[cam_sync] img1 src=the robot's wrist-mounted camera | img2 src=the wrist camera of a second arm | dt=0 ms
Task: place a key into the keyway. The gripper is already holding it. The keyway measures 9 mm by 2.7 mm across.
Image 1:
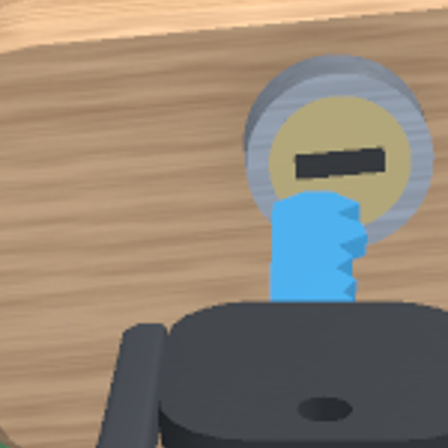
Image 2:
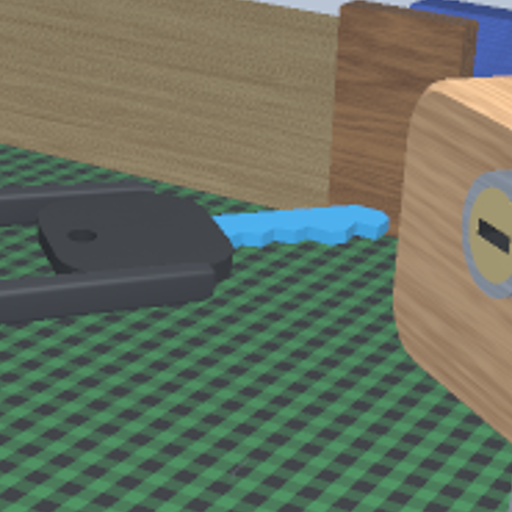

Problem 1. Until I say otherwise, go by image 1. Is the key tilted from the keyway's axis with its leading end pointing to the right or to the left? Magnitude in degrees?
Right, 3°

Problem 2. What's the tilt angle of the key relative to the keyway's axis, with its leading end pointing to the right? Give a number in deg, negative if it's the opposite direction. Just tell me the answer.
3

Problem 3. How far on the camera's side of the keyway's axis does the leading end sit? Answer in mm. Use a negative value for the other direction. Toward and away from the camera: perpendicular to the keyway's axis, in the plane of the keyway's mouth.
3.3

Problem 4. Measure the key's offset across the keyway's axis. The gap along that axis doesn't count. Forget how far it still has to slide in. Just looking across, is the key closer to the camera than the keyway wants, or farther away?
closer

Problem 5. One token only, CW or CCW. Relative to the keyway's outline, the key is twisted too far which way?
CW

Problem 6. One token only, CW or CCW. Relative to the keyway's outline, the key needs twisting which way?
CCW
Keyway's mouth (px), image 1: (340, 163)
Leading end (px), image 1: (318, 201)
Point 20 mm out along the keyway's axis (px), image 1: (356, 237)
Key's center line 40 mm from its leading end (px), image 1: (323, 395)
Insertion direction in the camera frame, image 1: [-0.06, -0.41, 0.91]
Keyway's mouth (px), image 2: (493, 236)
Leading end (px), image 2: (385, 221)
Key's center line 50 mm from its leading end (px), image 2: (47, 248)
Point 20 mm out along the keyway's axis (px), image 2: (378, 249)
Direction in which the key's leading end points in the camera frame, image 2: [0.91, -0.18, 0.37]
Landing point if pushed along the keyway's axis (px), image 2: (485, 210)
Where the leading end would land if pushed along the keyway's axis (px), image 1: (306, 139)

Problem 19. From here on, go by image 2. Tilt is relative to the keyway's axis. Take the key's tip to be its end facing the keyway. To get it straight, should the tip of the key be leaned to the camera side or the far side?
Lean it 3° to the far side.
